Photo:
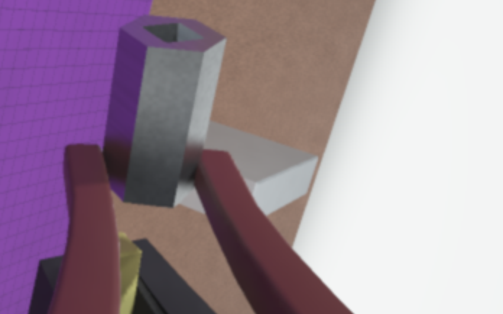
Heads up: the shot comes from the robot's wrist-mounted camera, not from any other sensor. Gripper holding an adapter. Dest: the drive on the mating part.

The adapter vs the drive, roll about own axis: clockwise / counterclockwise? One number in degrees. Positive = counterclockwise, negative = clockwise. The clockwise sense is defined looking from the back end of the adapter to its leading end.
1
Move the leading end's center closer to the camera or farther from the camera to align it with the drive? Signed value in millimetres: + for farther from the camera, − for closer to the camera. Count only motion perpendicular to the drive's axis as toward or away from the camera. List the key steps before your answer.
Leading end at (146, 184), drive at (116, 243)
Gap along the axis ≈ 10.8 mm
Pushed straight on, it lands at (138, 239)
Its miss has a component of 7.0 px farther from the camera
Scale that way ≈ 3.27 px/mm
Offset = 7.0 / 3.27 = 2.1 mm
Answer: -2.1
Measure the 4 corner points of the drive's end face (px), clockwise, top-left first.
(94, 237), (122, 231), (138, 249), (110, 255)
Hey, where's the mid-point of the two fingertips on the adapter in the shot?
(144, 156)
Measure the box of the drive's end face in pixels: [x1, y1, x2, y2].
[94, 231, 138, 255]
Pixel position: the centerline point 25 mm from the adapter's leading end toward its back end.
(171, 40)
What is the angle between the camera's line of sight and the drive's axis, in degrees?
57°
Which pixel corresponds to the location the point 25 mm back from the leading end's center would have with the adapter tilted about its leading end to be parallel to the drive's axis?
(167, 37)
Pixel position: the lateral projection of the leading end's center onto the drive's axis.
(123, 187)
